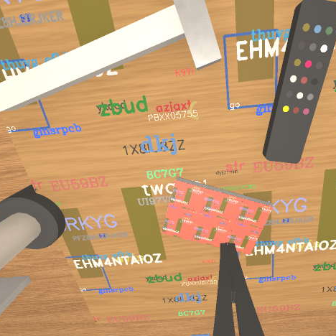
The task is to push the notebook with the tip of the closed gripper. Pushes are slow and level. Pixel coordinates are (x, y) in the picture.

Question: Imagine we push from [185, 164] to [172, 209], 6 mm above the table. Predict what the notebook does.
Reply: It slides, and turns counterclockwise by about 25° (seen from above).
